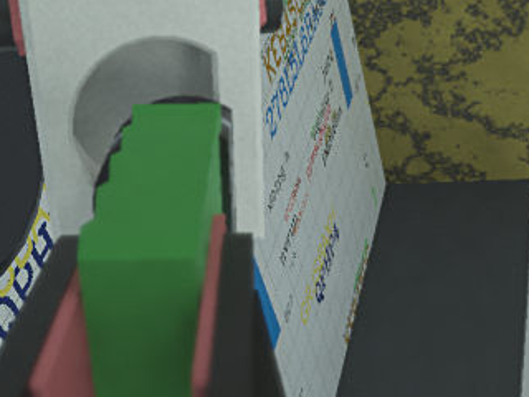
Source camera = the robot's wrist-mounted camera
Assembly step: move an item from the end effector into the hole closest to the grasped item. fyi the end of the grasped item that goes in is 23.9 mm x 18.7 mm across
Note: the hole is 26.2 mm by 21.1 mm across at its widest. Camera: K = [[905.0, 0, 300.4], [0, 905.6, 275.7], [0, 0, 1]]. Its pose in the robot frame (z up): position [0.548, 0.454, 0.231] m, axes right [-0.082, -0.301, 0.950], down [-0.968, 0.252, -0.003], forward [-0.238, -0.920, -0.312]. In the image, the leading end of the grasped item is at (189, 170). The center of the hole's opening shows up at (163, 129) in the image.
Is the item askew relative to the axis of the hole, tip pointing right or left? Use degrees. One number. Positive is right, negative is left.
13

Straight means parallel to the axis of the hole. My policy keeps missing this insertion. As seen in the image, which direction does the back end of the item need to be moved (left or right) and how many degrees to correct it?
Right, 13 degrees

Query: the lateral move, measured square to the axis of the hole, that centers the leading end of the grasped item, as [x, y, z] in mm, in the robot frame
[5.6, 2.9, -1.7]

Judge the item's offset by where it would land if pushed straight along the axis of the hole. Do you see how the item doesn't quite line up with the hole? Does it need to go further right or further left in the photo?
It needs to go further left.

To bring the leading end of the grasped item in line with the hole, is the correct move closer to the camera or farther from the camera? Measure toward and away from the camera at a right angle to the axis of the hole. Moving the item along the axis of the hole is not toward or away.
closer

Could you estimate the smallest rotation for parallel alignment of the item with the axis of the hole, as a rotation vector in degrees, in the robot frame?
[13, 3, 2]

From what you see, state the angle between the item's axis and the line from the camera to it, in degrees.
22

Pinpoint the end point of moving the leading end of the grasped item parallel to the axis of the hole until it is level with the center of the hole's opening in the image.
(186, 163)
